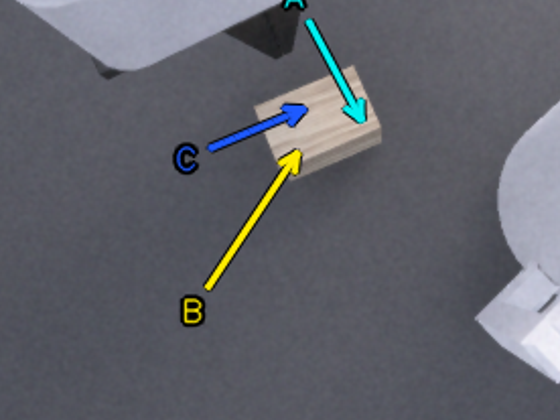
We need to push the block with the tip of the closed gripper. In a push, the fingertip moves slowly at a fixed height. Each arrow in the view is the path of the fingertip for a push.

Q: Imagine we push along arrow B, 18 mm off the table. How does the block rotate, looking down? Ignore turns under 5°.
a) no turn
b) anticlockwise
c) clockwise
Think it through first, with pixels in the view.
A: The push goes from (208, 287) to (297, 153).
In the view, it goes mostly up.
The center of mass is at (321, 125).
The push's line passes through the center of mass.
Pushing up, through the center of mass, slides it with almost no turn.
Answer: a
